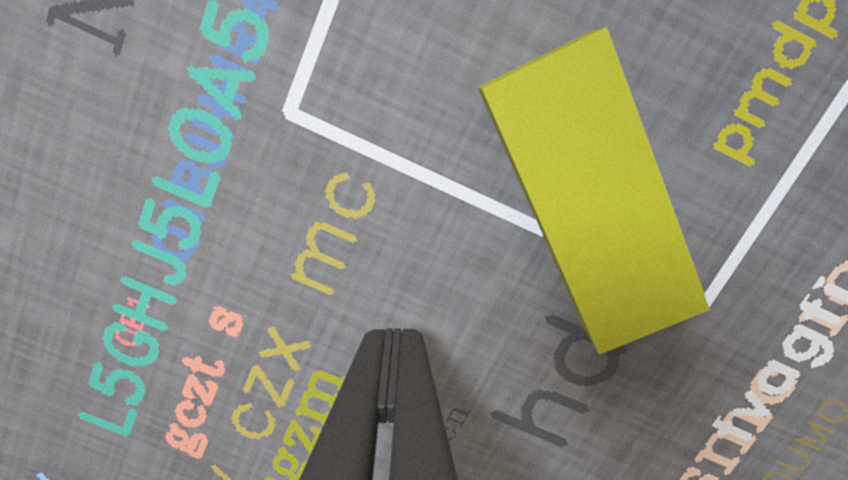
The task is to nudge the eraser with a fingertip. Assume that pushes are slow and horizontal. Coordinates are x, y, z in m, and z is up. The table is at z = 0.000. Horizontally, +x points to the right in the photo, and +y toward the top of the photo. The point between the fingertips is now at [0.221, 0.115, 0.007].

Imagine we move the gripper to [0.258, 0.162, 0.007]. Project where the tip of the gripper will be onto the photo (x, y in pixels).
[591, 107]

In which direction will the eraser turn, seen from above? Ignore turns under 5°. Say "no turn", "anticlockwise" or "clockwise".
clockwise

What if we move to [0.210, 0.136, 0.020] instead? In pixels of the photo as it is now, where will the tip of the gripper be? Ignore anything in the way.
[326, 262]
